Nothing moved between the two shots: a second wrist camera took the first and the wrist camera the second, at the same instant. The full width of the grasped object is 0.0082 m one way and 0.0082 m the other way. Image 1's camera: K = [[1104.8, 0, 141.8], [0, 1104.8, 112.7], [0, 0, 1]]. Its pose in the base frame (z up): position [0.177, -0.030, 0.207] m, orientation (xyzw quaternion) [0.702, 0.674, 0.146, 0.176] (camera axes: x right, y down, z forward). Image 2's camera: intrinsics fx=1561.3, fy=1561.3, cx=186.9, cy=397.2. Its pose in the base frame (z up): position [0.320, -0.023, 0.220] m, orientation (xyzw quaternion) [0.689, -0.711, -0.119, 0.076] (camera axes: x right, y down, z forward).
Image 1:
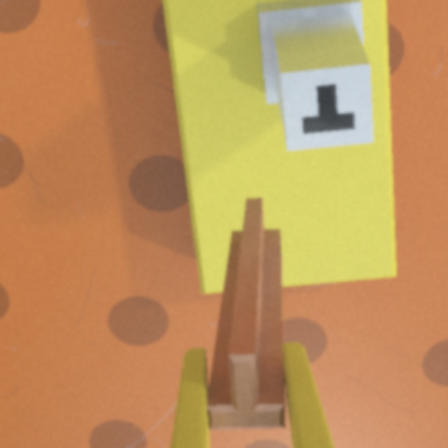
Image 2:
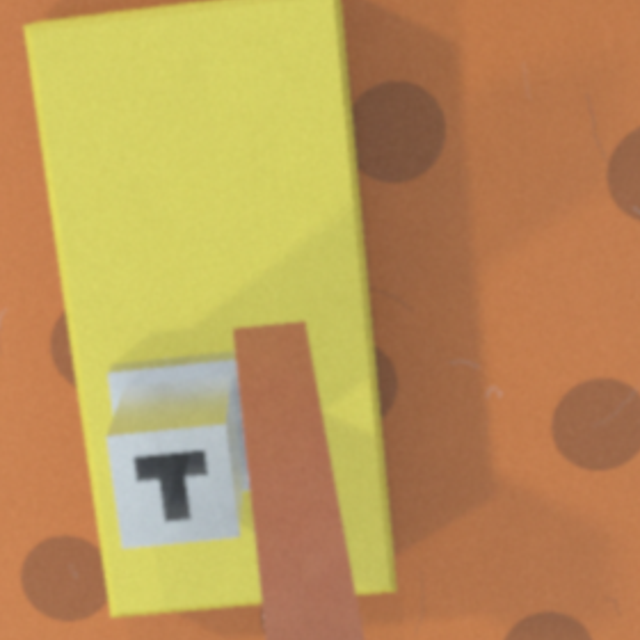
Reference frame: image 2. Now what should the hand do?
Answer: Tilt the grasped object's rear end 7° to the left and 17° toward the viewer, pivoting on its tip. Move the grasped object 9 mm to the left and 20 mm away from the viewer. Then slide it straight in.
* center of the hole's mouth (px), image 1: (327, 108)
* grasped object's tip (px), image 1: (255, 220)
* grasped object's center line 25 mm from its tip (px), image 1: (252, 262)
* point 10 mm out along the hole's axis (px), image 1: (335, 136)
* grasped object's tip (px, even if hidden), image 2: (270, 352)
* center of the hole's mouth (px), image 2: (173, 487)
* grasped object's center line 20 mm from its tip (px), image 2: (285, 454)
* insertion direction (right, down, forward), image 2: [0.06, -0.27, 0.96]
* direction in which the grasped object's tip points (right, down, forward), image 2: [-0.03, -0.55, 0.83]
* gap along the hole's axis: 6 mm
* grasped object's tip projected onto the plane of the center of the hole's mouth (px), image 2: (271, 340)
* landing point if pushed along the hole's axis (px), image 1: (253, 203)

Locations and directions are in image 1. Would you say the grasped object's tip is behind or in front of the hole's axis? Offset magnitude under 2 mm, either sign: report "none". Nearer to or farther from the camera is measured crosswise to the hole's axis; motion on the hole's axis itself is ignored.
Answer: behind

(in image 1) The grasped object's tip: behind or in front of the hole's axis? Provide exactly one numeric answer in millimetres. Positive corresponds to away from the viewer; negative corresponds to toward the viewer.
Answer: 16
